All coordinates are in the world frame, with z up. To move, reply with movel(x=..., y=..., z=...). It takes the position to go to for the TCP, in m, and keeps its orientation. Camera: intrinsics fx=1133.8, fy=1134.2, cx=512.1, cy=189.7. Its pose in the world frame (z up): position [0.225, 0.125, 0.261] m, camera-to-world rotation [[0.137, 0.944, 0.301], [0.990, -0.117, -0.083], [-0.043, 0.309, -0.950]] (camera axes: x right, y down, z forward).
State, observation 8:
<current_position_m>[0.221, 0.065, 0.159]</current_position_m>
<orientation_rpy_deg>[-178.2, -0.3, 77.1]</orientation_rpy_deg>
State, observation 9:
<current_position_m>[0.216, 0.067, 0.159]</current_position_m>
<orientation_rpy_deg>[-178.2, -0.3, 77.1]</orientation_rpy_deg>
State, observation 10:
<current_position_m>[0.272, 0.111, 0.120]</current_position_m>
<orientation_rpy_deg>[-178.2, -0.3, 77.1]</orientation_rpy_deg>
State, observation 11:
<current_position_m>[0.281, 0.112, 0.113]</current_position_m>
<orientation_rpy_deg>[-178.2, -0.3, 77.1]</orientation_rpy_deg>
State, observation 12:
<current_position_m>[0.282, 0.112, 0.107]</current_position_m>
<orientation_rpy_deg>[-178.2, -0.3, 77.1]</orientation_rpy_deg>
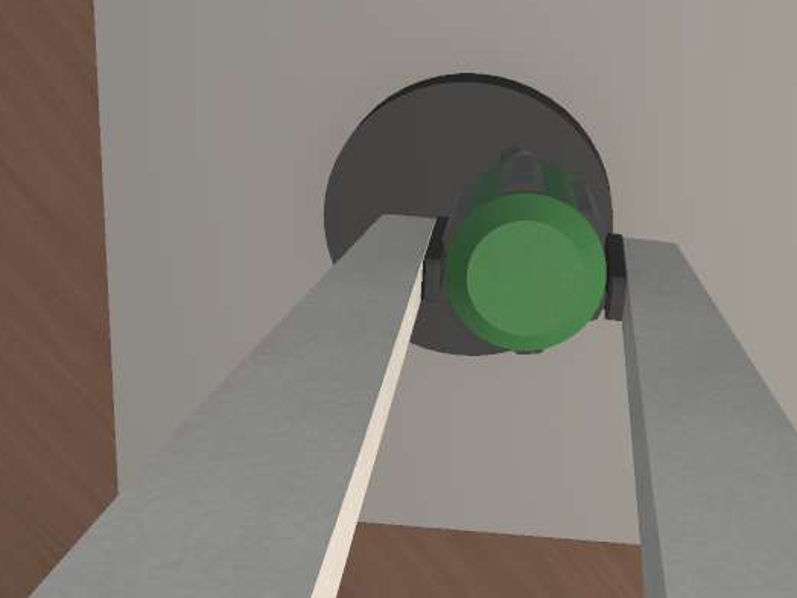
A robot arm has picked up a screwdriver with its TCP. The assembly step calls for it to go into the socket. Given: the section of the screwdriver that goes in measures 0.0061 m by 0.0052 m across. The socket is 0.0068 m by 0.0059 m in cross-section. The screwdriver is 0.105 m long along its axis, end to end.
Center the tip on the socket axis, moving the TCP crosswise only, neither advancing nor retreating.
movel(x=0.284, y=0.109, z=0.107)
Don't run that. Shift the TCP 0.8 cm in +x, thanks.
movel(x=0.290, y=0.112, z=0.107)
